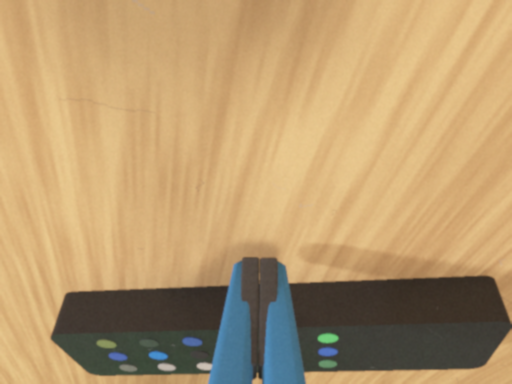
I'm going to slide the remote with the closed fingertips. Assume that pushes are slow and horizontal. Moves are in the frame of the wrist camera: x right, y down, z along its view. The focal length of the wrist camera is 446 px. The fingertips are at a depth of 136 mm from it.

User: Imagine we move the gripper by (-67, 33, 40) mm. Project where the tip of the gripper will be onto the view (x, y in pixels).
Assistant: (89, 333)

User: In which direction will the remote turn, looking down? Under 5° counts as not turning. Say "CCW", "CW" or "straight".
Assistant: CCW
